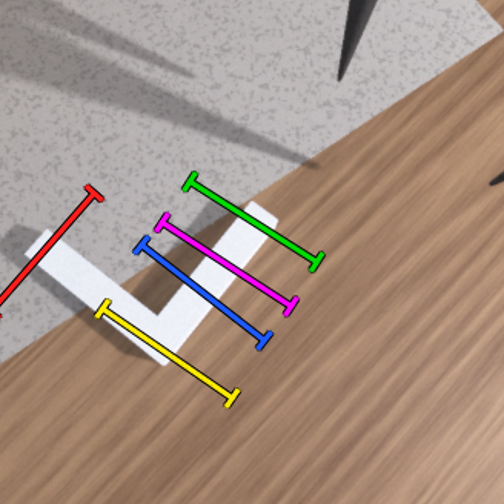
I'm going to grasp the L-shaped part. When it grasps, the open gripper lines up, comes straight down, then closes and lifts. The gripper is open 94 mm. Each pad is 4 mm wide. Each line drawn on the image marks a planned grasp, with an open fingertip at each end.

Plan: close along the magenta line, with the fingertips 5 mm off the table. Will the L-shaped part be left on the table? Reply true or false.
false
